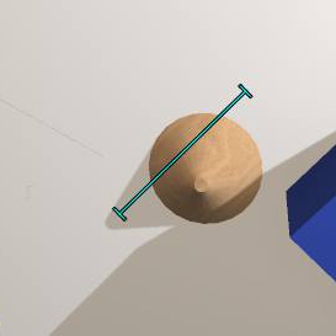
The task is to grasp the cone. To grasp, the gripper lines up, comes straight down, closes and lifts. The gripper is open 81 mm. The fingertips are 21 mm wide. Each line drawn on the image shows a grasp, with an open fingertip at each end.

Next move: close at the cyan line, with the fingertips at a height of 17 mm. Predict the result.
It slips out of the fingers as they lift.
